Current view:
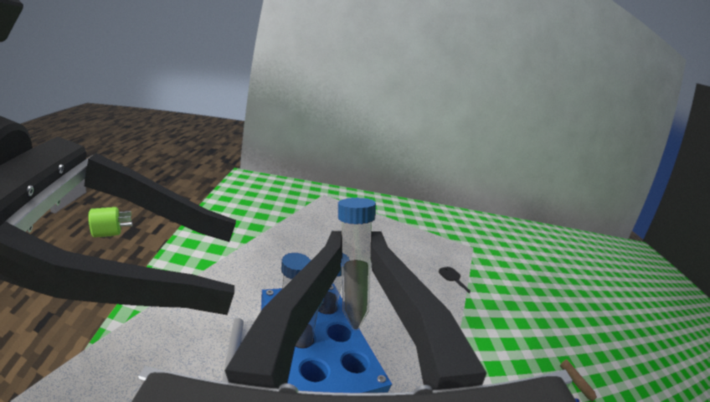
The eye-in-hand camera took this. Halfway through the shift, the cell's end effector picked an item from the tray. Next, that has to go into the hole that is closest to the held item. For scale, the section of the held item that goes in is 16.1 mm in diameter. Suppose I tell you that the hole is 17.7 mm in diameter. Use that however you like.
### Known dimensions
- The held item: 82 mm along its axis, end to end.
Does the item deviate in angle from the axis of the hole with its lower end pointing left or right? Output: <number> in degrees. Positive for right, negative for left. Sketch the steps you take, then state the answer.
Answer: Lower end at (355, 328)
50 mm back along its center line: (356, 257)
If it were straight, that would be at (373, 265)
The difference has a component of 19.4 px left
At about 1.82 px/mm, that's 19.4 / 1.82 = 10.7 mm
Its rear end leans asin(10.7 / 50) = 12° that way, so its lower end points right
Answer: +12

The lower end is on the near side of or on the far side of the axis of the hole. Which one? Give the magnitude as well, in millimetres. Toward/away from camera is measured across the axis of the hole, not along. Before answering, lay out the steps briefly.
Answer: Lower end at (355, 328), hole at (355, 361)
Gap along the axis ≈ 25.4 mm
Pushed straight in, it lands at (348, 353)
Its miss has a component of 6.1 px to the far side
Scale that way ≈ 1.11 px/mm
Offset = 6.1 / 1.11 = 5.5 mm
Answer: far side, 5.5 mm

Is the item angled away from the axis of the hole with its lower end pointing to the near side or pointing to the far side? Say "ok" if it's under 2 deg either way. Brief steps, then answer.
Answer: If it were straight, the item would be seen about 45° from end-on
It's seen about 52° from end-on
Its rear end leans 52 - 45 = 7° to the far side, so its lower end points to the near side
Answer: near side

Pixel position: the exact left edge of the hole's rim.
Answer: (342, 357)

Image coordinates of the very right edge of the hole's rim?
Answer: (368, 365)

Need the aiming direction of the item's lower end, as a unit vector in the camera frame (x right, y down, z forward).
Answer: [-0.01, 0.97, 0.25]

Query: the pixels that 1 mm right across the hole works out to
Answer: 1.5
